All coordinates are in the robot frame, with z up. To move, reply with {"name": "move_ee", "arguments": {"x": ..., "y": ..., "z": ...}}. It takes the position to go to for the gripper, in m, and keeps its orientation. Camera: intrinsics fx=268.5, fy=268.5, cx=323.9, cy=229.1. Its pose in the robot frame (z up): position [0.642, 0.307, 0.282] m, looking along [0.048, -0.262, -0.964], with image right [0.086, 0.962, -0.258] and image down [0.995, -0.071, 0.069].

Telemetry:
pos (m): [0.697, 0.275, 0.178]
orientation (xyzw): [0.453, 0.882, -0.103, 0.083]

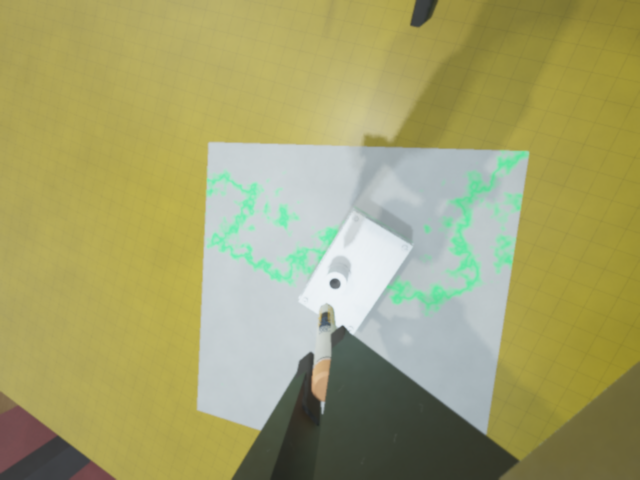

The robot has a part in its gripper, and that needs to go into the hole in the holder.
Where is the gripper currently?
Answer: [0.697, 0.275, 0.178]

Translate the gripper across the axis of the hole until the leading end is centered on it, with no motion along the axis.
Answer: {"name": "move_ee", "arguments": {"x": 0.698, "y": 0.276, "z": 0.178}}
